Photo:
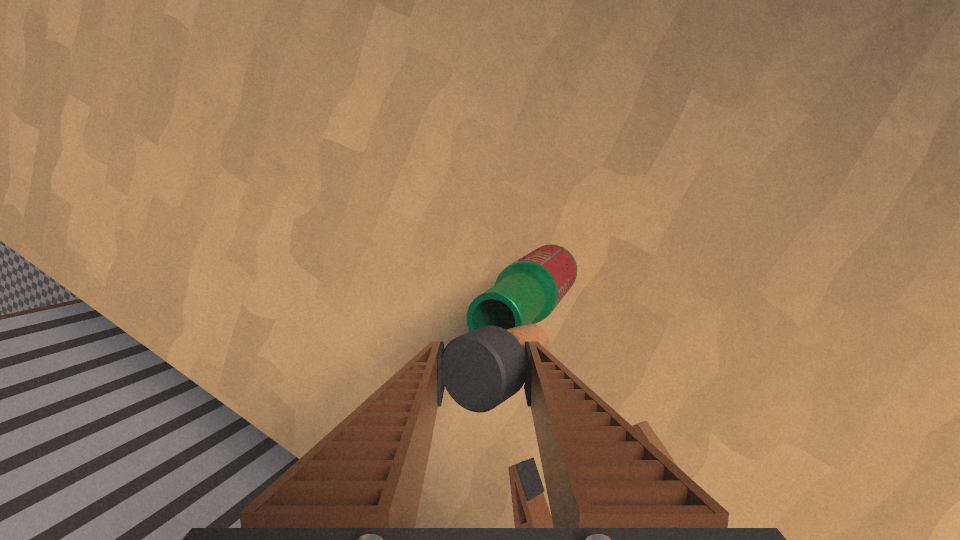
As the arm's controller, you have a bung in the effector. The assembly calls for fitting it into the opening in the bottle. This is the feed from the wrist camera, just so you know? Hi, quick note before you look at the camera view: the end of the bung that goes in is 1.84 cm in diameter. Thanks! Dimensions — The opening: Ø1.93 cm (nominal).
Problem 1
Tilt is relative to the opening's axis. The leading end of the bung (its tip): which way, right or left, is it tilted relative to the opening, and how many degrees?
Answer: Right, 14°
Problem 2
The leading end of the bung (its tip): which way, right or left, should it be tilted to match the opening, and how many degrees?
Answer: Left, 14°
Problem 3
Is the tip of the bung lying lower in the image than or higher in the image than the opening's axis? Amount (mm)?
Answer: 4.0 mm lower
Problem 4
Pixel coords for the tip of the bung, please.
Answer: x=533, y=341
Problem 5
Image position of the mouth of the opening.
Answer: x=493, y=321
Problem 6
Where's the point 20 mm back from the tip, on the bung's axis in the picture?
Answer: x=508, y=354
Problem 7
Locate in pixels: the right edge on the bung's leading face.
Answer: x=549, y=344
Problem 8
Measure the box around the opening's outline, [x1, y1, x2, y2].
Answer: [472, 299, 515, 342]
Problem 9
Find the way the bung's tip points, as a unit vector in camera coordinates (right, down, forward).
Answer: [0.54, -0.13, 0.83]
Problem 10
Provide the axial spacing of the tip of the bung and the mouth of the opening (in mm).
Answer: 8.9
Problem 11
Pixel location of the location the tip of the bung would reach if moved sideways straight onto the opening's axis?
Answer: x=486, y=326
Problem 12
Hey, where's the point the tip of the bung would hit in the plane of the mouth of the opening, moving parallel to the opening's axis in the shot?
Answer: x=538, y=334
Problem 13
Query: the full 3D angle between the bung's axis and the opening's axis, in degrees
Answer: 14
